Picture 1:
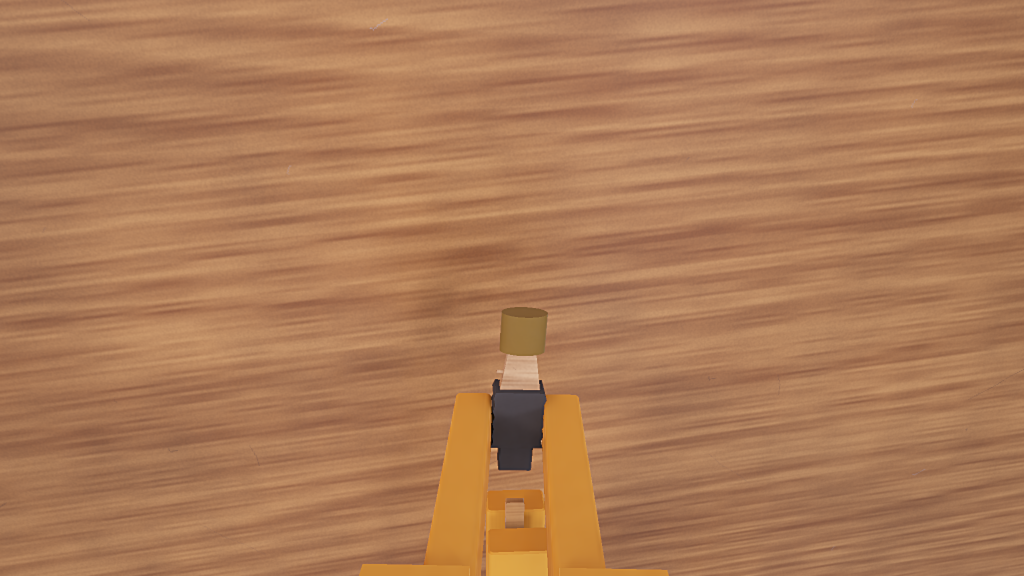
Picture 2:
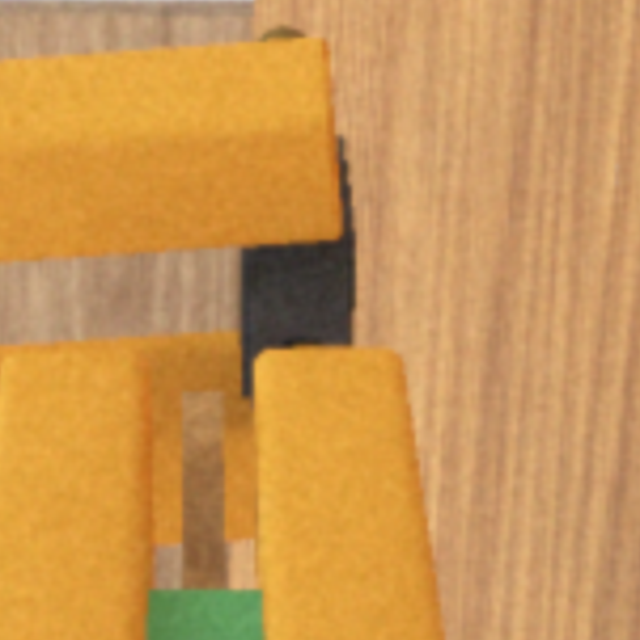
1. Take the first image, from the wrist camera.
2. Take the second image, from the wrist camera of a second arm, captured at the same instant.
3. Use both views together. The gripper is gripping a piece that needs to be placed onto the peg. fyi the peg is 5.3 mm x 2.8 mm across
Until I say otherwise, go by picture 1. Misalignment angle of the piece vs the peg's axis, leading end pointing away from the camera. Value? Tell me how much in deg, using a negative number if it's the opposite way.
0

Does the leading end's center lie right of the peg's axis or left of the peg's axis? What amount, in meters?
Left, 0.0005 m

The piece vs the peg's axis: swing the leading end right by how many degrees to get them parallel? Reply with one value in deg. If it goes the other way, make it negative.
+3

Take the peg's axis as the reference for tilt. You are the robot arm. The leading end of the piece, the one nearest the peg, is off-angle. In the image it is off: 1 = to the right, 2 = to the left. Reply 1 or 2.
2

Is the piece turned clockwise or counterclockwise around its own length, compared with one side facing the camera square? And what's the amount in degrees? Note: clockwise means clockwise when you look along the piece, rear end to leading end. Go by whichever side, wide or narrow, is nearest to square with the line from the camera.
Counterclockwise, 7°

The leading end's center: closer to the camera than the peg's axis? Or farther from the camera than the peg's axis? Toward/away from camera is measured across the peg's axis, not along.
Farther

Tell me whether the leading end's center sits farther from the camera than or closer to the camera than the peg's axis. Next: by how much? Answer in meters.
Farther, 0.0074 m

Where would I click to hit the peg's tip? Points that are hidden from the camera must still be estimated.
(514, 500)

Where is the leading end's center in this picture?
(513, 463)

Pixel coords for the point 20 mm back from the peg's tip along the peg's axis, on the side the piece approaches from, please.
(516, 440)

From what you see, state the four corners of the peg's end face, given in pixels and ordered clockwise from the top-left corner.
(505, 497), (523, 496), (524, 503), (505, 503)

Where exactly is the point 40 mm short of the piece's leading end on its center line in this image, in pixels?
(522, 339)

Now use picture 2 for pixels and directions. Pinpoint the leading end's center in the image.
(302, 371)

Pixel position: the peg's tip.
(202, 421)

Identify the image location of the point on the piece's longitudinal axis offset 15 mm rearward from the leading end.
(295, 272)

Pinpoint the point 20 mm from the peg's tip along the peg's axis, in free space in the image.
(201, 294)

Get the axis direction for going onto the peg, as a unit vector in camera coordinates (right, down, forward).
[0.00, 0.34, -0.94]

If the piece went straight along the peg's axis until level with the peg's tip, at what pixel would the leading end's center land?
(306, 419)

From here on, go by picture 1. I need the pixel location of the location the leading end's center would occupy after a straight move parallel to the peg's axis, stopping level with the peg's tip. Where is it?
(513, 484)

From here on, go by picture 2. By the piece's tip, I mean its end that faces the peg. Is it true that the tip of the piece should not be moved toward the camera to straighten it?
No

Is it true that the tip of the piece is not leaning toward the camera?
Yes
